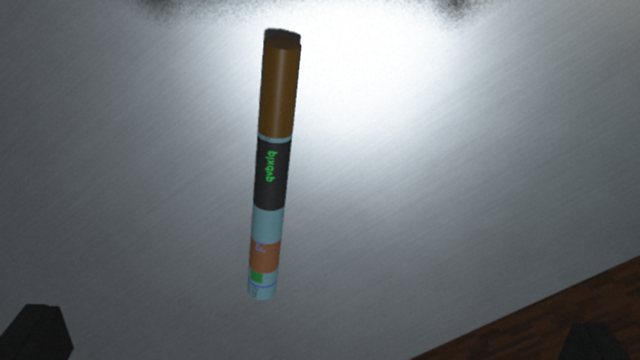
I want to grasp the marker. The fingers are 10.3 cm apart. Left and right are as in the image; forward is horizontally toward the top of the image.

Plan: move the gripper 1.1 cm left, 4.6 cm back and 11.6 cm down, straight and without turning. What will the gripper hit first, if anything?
Nothing

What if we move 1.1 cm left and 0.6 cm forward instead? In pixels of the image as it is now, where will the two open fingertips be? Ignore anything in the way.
(5, 305) and (514, 321)

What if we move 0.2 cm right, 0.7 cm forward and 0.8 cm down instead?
(85, 275) and (564, 290)

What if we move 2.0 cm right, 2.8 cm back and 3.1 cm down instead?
(211, 310) and (565, 321)

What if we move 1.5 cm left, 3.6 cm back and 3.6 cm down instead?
(102, 316) and (436, 327)

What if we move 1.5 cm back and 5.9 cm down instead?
(161, 218) and (478, 228)
